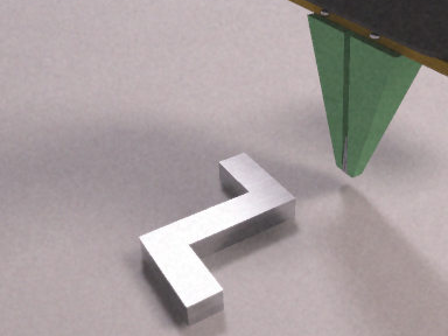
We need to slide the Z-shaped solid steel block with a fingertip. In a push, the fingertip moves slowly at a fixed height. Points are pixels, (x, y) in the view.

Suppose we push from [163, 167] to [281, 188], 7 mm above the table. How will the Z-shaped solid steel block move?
It slides, and turns clockwise by about 30° (seen from above).
